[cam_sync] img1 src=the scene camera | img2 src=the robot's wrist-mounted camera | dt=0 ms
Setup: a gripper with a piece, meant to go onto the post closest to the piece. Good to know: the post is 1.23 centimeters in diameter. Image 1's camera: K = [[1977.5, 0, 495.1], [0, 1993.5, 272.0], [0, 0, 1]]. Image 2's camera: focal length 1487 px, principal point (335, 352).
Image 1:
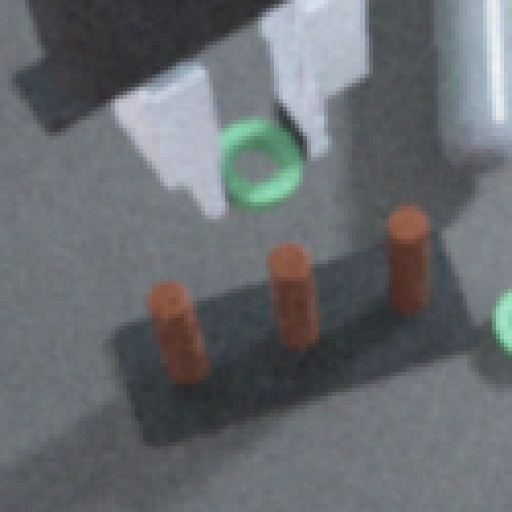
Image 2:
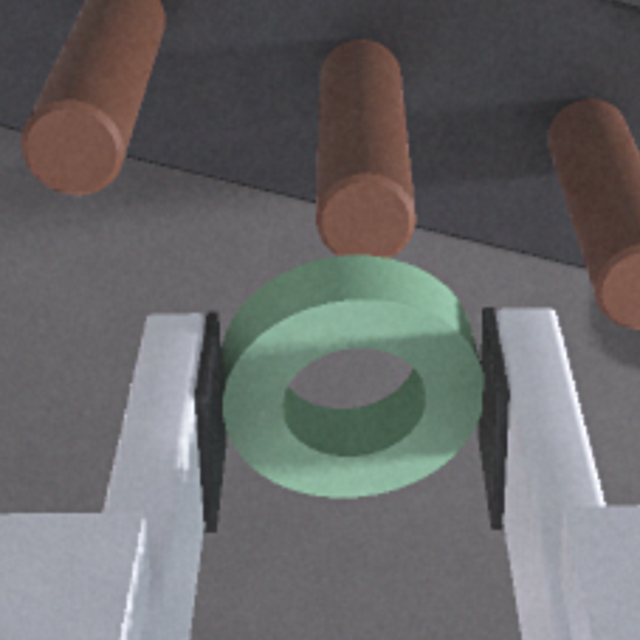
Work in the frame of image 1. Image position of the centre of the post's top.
(288, 261)
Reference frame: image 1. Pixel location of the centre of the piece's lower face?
(254, 171)
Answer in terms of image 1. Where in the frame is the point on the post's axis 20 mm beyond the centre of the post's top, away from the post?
(283, 229)
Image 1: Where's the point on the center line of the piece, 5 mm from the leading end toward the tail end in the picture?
(255, 163)
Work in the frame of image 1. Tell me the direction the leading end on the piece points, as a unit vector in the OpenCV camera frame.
[-0.19, 0.35, 0.92]
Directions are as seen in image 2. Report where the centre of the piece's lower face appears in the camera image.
(347, 356)
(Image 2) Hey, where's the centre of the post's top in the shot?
(365, 222)
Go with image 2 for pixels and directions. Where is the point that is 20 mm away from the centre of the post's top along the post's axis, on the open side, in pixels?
(368, 300)
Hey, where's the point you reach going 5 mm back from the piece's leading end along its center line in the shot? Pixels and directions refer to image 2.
(352, 391)
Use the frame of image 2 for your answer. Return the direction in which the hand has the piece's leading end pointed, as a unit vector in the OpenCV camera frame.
[-0.09, -0.64, 0.77]
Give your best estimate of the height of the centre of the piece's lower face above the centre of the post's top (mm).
45 mm
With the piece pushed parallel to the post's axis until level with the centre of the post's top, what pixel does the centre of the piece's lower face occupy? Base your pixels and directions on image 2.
(345, 163)
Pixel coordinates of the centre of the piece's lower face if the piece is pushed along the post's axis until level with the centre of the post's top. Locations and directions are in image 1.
(267, 245)
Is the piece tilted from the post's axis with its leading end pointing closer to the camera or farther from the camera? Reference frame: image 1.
Farther
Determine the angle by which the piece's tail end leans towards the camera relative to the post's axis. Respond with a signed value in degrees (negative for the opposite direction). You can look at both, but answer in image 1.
+6
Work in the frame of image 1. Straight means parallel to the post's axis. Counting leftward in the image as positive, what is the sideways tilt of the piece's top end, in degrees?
-8°
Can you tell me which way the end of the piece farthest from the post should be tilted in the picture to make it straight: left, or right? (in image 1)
Left
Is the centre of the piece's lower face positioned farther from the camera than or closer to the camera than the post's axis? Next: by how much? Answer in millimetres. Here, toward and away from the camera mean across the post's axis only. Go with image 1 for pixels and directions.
Farther, 6 mm
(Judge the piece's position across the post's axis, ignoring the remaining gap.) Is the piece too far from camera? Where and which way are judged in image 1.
Yes
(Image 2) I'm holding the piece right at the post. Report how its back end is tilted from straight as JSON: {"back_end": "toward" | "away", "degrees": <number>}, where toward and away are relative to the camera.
{"back_end": "away", "degrees": 9}
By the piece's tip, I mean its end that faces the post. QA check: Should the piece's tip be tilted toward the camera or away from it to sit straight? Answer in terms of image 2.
The tip should be tilted 9° away from the camera.
